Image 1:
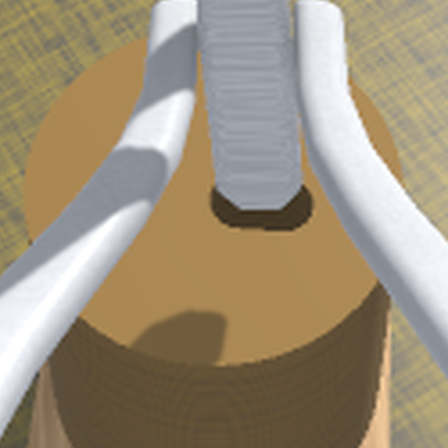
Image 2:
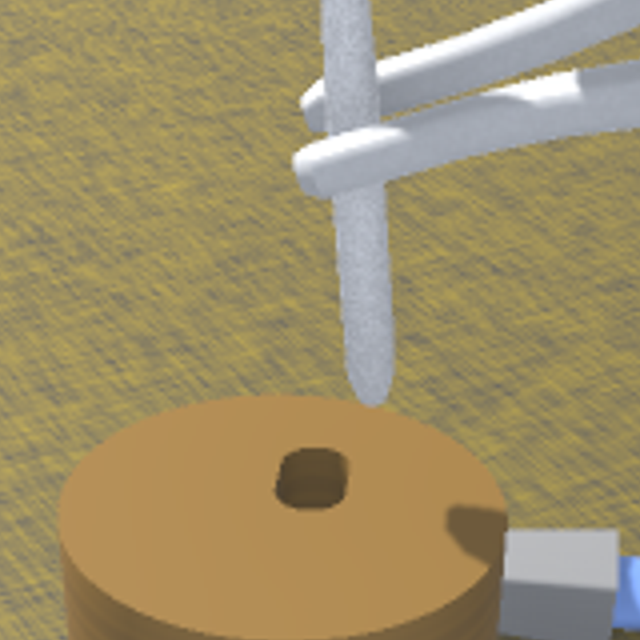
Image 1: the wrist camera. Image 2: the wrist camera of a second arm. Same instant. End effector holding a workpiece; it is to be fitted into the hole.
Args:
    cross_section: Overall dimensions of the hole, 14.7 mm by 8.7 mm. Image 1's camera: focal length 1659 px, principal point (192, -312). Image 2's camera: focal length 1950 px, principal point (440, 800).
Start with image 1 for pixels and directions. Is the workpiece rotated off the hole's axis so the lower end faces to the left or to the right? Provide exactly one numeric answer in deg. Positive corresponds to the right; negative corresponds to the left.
4
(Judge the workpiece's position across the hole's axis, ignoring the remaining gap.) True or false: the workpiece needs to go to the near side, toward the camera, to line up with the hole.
False
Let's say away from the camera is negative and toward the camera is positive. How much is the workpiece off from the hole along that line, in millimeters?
+7 mm
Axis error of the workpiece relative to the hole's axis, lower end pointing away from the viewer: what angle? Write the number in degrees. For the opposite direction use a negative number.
-5
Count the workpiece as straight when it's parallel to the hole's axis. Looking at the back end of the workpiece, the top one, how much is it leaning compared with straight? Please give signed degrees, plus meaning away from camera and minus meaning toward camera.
+5°
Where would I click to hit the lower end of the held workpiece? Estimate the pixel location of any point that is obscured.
(260, 199)
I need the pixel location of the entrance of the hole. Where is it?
(261, 201)
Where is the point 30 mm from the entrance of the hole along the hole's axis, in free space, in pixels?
(264, 80)
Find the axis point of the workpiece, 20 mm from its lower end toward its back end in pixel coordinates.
(251, 103)
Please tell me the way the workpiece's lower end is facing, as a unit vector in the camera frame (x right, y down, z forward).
[0.08, 0.79, 0.60]
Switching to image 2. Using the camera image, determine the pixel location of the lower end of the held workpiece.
(373, 389)
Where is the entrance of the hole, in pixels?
(313, 478)
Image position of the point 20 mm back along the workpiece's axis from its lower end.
(362, 236)
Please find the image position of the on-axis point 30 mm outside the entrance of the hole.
(315, 250)
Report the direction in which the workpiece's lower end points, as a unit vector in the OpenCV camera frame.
[0.04, 0.70, 0.71]
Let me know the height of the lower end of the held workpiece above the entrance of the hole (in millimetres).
13
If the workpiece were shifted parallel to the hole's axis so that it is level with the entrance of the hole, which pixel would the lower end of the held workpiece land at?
(370, 481)
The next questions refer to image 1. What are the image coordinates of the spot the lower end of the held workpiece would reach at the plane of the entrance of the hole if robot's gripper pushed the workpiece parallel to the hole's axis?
(259, 248)
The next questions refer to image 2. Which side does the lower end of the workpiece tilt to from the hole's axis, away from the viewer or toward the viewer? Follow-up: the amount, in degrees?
4 degrees away
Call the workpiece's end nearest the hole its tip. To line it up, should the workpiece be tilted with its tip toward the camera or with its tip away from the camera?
Tilt it 4° with its tip toward the camera.
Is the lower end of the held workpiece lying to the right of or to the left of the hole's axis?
Right
